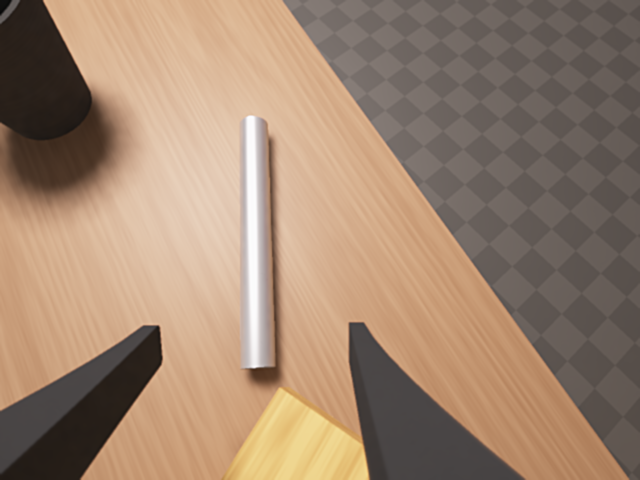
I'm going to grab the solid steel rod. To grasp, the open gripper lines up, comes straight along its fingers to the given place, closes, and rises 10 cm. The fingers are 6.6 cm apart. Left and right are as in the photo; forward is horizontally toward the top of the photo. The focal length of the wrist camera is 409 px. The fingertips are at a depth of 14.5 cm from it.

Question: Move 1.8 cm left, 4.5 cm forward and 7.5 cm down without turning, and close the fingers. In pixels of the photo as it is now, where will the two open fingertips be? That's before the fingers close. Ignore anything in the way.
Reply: (186, 273) and (304, 271)

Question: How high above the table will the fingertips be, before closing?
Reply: 1.3 cm

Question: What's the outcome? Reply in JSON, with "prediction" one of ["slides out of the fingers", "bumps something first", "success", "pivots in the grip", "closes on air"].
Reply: {"prediction": "success"}

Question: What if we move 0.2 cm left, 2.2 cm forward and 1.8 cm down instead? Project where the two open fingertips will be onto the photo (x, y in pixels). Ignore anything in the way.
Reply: (179, 293) and (339, 291)

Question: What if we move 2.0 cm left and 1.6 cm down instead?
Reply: (123, 347) and (293, 344)
